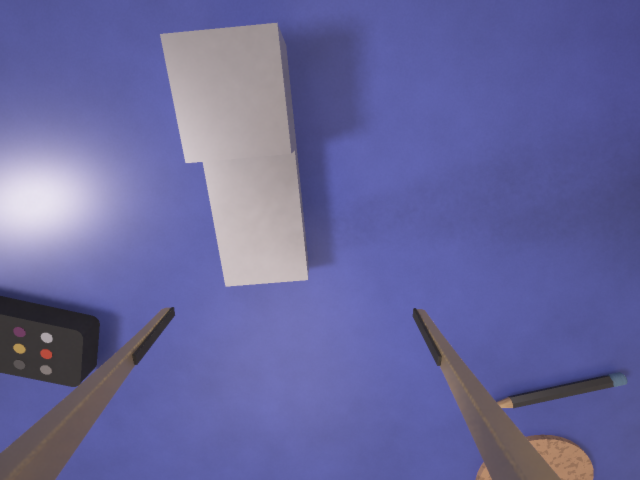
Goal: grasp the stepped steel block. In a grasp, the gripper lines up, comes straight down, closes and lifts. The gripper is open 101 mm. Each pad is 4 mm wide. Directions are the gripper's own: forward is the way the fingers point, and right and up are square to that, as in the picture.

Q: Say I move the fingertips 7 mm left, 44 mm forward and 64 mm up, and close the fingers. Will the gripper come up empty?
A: No.

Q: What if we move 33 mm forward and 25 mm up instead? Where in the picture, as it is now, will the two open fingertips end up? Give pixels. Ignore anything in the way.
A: [194, 232] and [400, 233]
